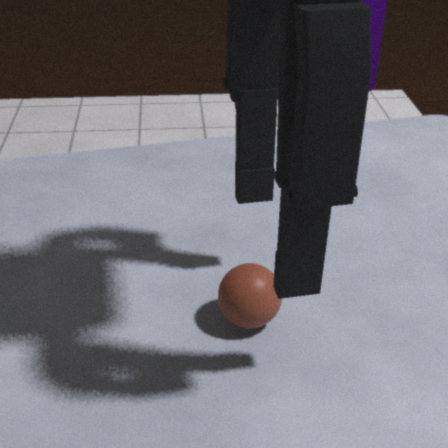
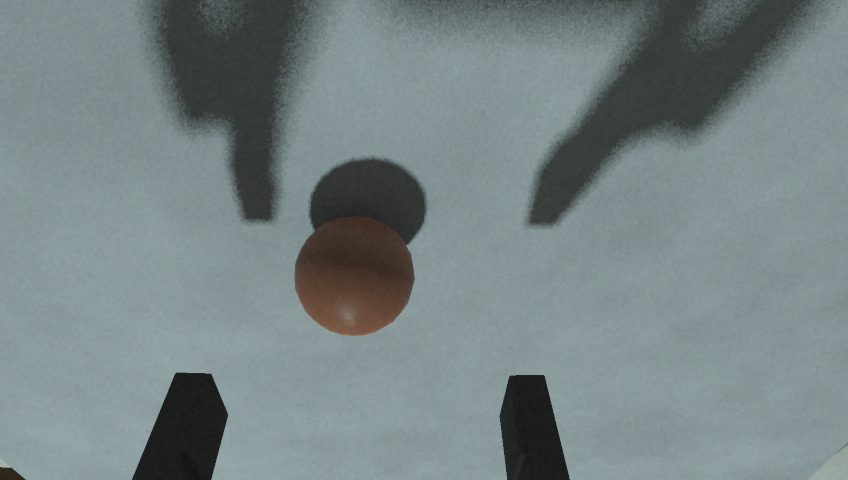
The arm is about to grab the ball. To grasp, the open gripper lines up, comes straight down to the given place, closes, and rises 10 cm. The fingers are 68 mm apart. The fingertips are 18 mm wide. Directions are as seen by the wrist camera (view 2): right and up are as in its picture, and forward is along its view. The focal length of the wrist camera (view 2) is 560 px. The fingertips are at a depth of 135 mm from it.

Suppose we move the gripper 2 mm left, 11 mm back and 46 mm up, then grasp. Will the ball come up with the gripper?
No
